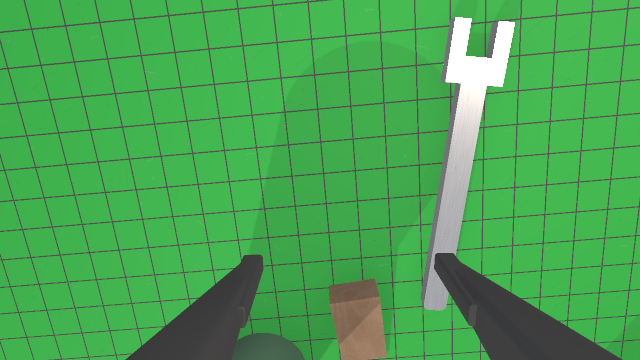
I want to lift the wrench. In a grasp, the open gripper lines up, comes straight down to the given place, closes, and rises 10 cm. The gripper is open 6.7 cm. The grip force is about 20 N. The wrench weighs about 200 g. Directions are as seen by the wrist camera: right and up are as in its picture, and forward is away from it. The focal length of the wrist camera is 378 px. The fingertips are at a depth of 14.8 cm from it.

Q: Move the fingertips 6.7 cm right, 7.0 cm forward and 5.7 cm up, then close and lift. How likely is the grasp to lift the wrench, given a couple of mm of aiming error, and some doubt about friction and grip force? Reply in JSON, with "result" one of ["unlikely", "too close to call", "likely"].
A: {"result": "too close to call"}
